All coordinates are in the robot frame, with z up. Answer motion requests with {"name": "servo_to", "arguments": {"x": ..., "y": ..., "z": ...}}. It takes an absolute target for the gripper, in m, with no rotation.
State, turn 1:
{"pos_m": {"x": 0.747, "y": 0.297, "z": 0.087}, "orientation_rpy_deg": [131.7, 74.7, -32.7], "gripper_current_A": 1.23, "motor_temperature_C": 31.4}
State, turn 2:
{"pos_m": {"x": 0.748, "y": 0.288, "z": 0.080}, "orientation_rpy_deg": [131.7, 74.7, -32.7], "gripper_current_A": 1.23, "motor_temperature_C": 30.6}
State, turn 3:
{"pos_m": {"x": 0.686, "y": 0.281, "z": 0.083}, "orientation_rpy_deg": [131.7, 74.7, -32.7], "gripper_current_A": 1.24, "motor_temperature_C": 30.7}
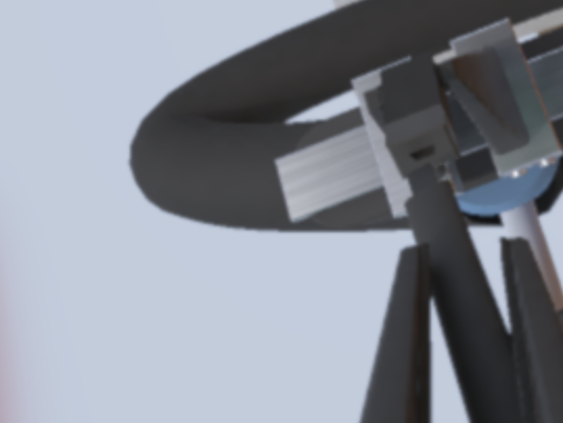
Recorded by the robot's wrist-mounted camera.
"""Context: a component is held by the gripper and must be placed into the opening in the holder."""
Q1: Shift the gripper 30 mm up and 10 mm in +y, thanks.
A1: {"name": "servo_to", "arguments": {"x": 0.686, "y": 0.291, "z": 0.113}}

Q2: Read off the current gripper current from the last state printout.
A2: 1.24 A
